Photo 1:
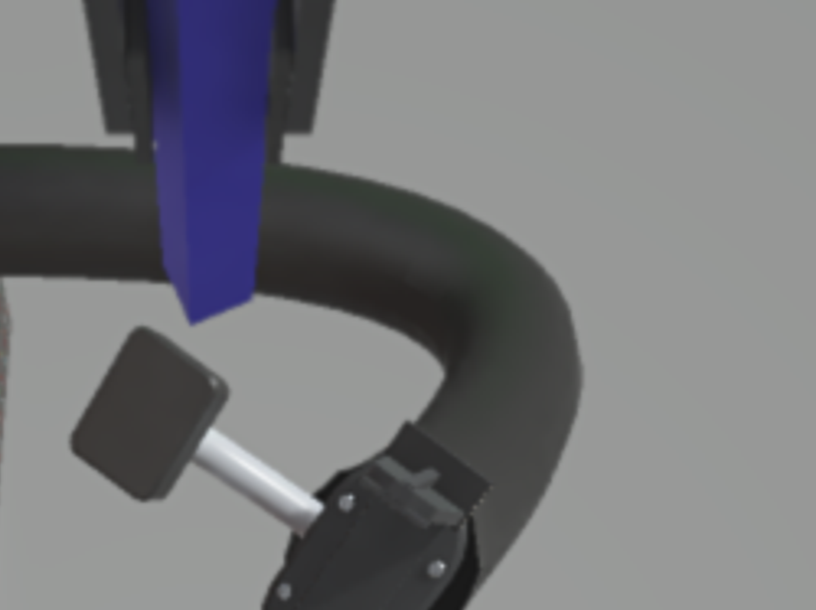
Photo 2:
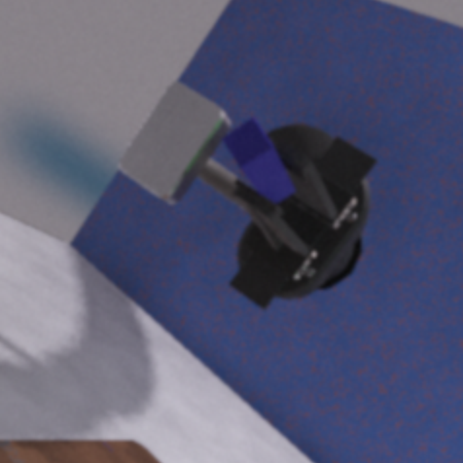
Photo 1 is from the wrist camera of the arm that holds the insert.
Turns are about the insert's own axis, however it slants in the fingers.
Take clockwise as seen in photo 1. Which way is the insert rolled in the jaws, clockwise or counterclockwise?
Counterclockwise
